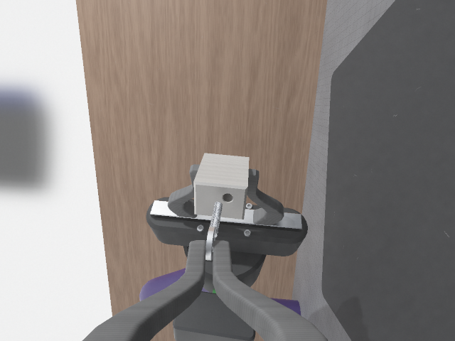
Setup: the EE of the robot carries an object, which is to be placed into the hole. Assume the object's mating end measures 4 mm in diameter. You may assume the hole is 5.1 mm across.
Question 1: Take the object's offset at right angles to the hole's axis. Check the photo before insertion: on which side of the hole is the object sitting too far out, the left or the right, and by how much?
The left, 3.8 mm
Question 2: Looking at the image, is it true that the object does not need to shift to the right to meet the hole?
No
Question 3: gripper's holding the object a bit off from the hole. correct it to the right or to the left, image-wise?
to the right
